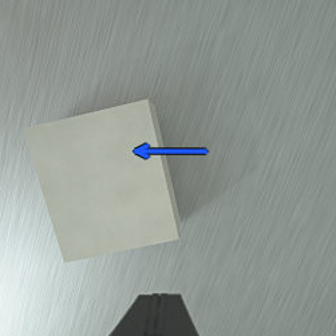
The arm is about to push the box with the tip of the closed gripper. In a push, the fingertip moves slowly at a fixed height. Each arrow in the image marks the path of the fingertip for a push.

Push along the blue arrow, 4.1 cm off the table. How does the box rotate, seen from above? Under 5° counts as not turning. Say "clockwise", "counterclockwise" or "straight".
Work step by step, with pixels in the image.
The push goes from (205, 151) to (136, 151).
In the image, it goes mostly left.
The center of mass is at (111, 181).
The push's line passes above the center of mass.
Pushing left, above the center of mass, turns it counterclockwise.
Answer: counterclockwise
